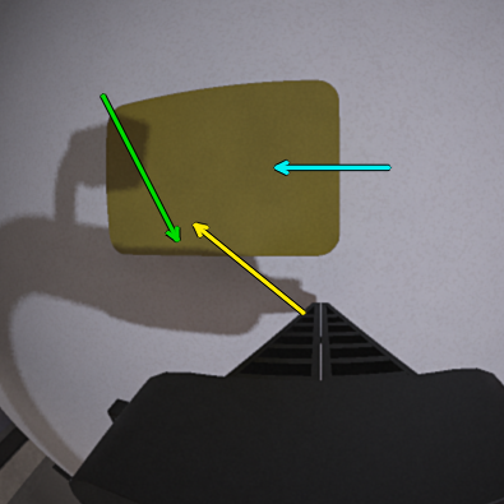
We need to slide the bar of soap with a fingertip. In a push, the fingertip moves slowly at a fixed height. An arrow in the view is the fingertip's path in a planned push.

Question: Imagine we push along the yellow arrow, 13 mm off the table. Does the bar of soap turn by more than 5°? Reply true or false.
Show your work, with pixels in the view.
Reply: The push goes from (303, 312) to (195, 225).
In the view, it goes mostly left.
The center of mass is at (217, 172).
The push's line passes below the center of mass.
Pushing left, below the center of mass, turns it clockwise.
Answer: true
